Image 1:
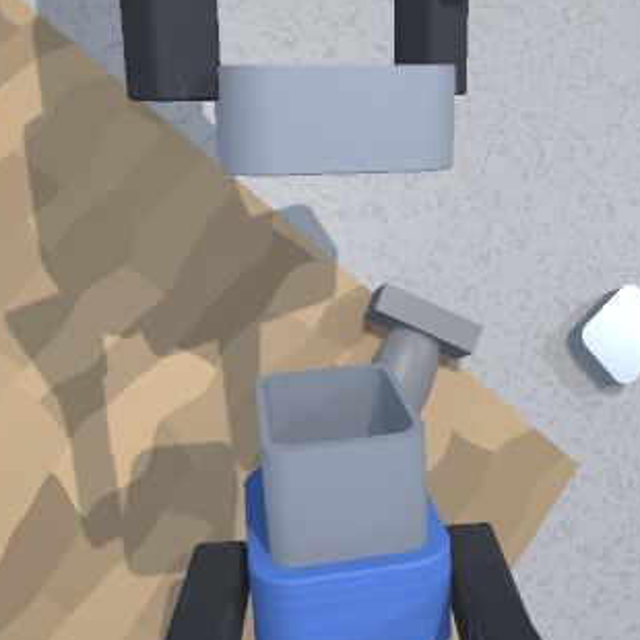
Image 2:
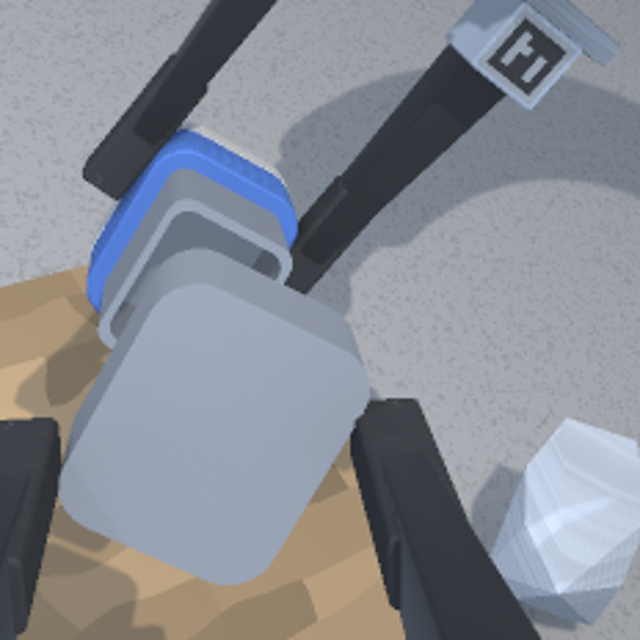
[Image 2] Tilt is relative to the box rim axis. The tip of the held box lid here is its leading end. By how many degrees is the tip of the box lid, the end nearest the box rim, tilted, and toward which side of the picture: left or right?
2° to the right

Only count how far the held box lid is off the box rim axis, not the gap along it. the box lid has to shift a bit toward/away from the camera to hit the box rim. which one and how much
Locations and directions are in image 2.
away, 3 mm

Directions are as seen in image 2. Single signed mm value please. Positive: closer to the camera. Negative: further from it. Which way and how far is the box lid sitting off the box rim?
3

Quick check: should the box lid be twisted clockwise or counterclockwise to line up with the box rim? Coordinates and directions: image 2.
clockwise

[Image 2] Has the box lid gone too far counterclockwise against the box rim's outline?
Yes

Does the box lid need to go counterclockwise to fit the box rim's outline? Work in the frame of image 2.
No

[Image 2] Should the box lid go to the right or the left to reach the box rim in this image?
The left

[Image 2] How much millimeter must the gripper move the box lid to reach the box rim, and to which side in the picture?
2 mm to the left

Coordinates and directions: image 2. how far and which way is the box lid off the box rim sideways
2 mm right

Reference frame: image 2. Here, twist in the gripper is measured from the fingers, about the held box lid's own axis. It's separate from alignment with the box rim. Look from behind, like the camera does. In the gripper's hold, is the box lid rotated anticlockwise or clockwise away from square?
It's rotated clockwise by 30 degrees.
